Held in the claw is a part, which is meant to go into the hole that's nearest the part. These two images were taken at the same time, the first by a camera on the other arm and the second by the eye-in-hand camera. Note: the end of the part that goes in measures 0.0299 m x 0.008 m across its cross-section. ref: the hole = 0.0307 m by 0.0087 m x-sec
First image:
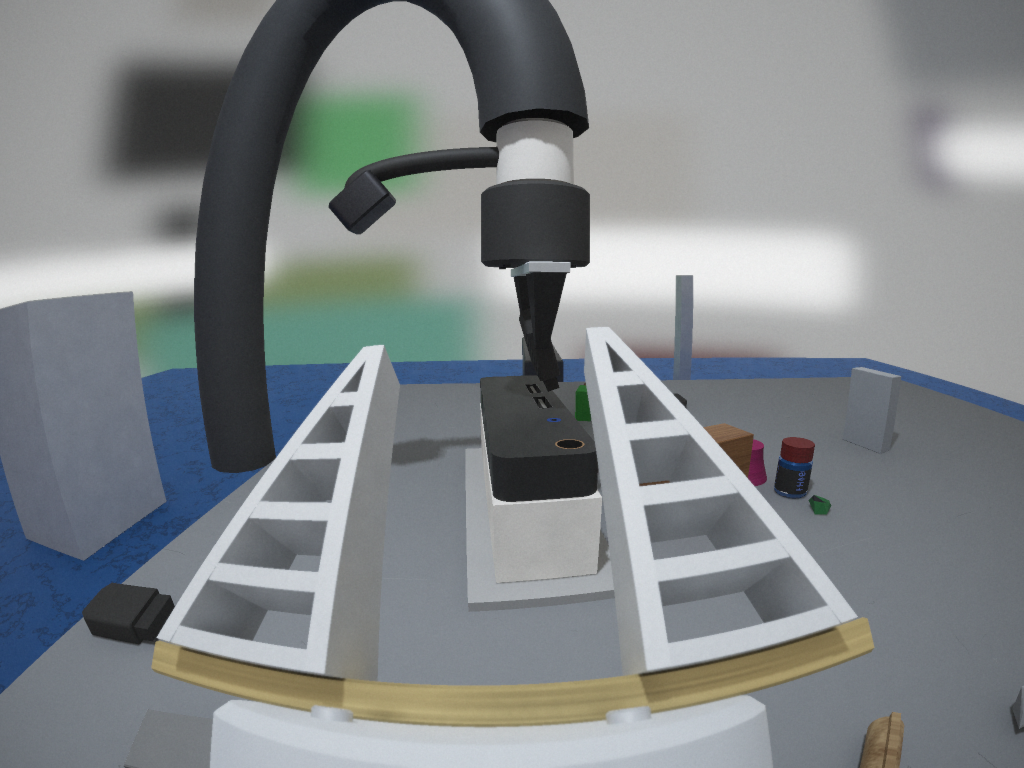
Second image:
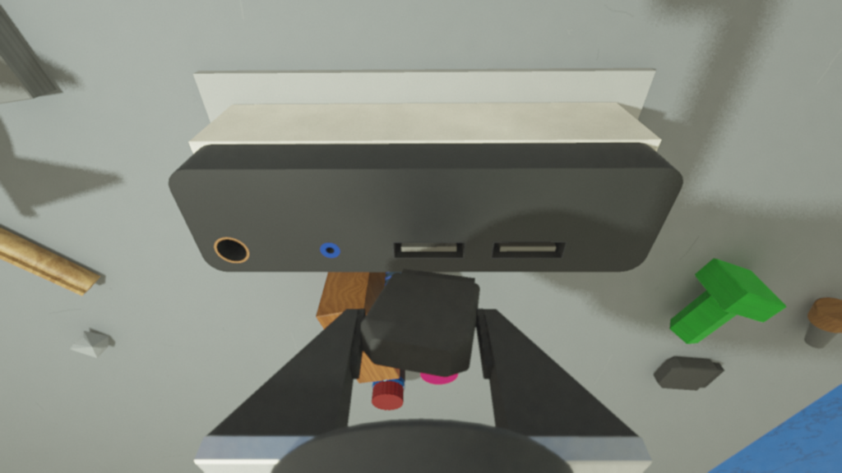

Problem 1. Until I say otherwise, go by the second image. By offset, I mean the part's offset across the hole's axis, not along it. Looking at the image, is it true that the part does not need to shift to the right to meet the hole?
Yes
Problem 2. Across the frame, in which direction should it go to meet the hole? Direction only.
left
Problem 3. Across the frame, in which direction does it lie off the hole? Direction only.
right
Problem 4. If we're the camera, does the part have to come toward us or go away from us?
toward us
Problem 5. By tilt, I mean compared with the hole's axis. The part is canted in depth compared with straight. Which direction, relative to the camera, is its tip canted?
Away from the camera
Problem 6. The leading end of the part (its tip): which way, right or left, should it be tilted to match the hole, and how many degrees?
Left, 12°
